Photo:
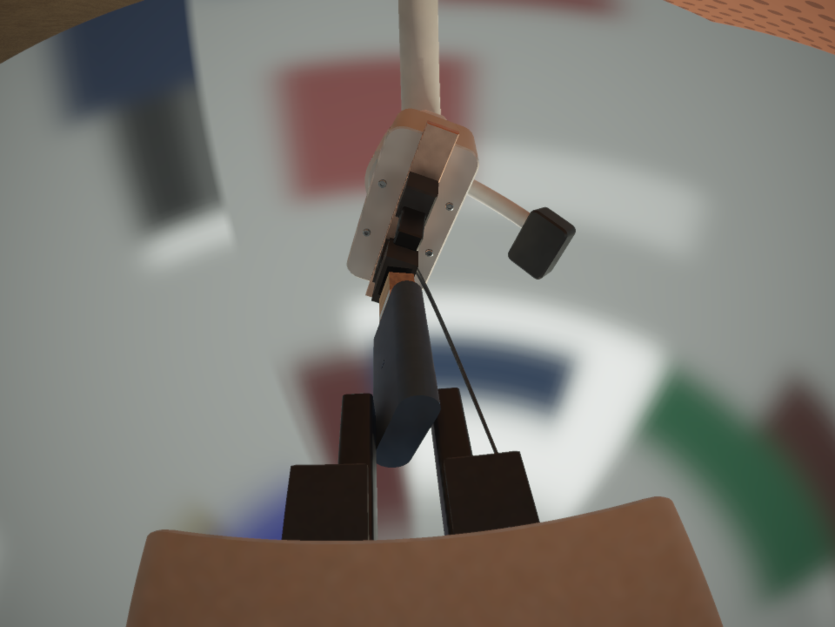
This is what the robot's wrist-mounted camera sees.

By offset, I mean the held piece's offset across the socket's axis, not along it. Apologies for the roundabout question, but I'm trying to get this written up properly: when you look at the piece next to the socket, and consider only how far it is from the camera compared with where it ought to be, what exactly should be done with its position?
Move it farther from the camera

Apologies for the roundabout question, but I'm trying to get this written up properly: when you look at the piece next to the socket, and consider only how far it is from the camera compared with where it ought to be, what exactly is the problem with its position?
It's too close to the camera

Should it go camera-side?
No.

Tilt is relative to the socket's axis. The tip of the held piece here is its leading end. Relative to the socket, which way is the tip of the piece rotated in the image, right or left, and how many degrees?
Left, 5 degrees

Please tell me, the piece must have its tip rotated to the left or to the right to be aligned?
To the right.

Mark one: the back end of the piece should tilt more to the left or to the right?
left

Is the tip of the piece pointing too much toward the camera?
Yes

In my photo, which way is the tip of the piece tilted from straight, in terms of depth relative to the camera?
Toward the camera

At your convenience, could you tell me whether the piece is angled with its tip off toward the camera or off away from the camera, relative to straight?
Toward
